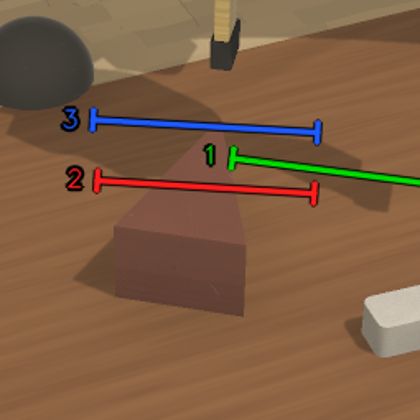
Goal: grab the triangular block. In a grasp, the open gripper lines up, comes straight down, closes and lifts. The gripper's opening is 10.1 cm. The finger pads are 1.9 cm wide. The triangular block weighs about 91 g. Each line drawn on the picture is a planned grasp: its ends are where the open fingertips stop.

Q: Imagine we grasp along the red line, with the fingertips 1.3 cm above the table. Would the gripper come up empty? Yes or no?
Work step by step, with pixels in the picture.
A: Open fingertips: [97, 180] and [314, 193]
Way in: clear.
The fingers overlap it by 2.7 cm from their tips.
Width at the pads: 1.7 cm
Once gripped, the pads press on it about 20° from head-on.
Weight: about 91 g
Center of mass: [193, 229], 4.0 cm horizontally from the middle of where it's gripped
The pads can hold that.
Answer: No
